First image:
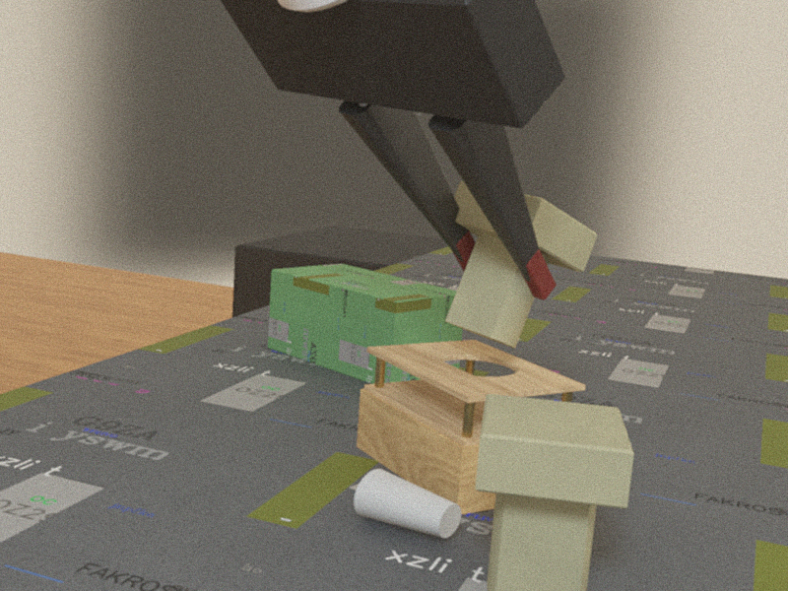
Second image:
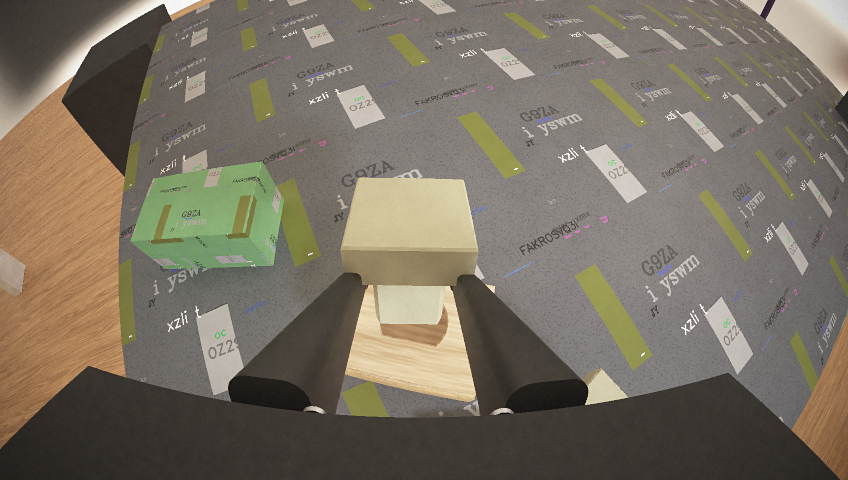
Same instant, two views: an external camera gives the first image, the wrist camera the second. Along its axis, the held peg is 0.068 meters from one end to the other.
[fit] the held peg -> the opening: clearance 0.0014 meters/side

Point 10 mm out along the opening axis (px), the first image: (478, 345)
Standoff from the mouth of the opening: 14.9 mm
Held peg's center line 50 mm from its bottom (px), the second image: (409, 240)
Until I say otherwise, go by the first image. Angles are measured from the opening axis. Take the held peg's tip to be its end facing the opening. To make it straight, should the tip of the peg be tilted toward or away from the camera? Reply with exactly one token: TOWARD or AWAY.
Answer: AWAY
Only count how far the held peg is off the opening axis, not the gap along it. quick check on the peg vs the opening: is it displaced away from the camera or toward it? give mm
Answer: away from the camera, 3.1 mm
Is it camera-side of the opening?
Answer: No.
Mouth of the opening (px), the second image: (413, 320)
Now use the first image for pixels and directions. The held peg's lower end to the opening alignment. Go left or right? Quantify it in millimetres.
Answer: Left, 0.4 mm
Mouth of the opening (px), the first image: (476, 365)
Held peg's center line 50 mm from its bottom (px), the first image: (516, 240)
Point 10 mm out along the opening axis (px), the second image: (412, 315)
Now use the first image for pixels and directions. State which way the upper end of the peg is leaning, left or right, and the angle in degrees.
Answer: Right, 16 degrees
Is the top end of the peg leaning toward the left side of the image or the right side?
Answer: Right side
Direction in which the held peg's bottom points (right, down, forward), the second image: [-0.04, 0.76, 0.65]
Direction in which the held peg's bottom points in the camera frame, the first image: [-0.37, 0.93, -0.04]
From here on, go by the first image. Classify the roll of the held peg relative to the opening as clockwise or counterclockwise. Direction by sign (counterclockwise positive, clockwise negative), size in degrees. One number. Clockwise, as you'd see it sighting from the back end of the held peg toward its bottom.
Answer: 13
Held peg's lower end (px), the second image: (408, 308)
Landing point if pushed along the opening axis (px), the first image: (477, 363)
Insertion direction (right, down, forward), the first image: [-0.07, 0.98, 0.18]
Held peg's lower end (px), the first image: (479, 334)
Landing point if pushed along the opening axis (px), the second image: (410, 316)
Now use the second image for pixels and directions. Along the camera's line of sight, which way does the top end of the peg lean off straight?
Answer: Away from the camera
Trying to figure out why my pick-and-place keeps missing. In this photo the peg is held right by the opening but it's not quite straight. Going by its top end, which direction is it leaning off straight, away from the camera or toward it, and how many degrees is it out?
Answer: Away from the camera, 20°
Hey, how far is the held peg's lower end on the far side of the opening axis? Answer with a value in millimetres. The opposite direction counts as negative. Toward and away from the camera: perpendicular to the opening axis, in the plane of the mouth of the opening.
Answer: 2.9
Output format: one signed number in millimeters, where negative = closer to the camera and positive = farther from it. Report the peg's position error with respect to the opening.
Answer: 2.9
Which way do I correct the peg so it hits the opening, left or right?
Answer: right
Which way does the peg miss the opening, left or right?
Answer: left
